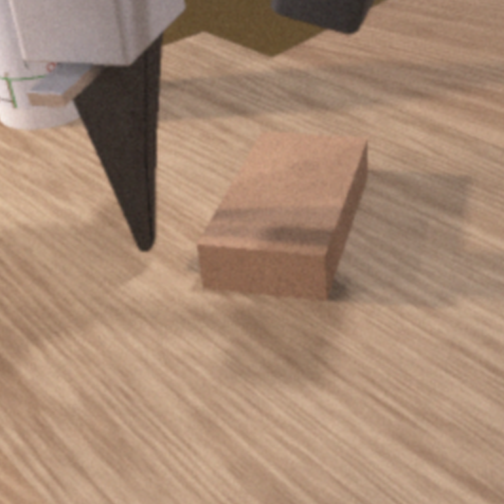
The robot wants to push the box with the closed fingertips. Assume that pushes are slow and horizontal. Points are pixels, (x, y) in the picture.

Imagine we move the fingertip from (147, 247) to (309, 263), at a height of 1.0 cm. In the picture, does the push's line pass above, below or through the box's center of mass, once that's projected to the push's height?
Below it

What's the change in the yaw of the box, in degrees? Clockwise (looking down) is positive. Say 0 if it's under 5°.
-39
